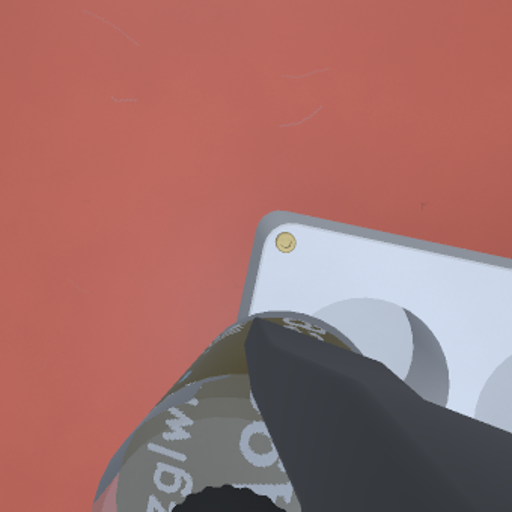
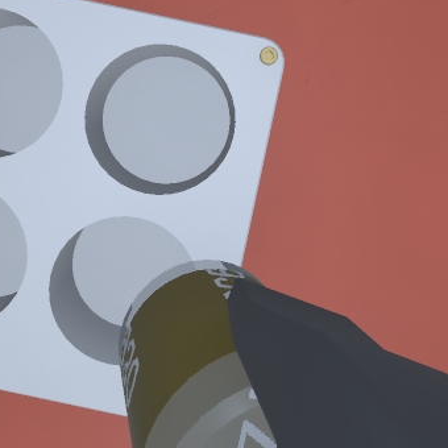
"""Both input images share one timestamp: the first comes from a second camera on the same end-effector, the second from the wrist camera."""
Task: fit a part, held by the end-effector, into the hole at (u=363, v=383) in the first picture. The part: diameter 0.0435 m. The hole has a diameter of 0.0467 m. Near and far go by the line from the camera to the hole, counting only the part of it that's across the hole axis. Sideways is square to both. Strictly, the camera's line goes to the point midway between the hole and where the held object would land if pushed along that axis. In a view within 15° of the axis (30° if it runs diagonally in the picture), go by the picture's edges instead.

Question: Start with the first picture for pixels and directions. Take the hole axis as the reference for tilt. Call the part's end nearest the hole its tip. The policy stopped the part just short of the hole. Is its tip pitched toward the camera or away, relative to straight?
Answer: Its tip is pitched away from the camera.
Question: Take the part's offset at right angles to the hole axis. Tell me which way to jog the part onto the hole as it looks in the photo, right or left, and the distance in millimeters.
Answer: Right, 19.8 millimeters
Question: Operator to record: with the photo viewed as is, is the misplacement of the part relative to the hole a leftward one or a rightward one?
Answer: Leftward
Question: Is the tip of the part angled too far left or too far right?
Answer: Too far right
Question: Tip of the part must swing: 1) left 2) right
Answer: 1
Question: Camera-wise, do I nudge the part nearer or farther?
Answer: farther
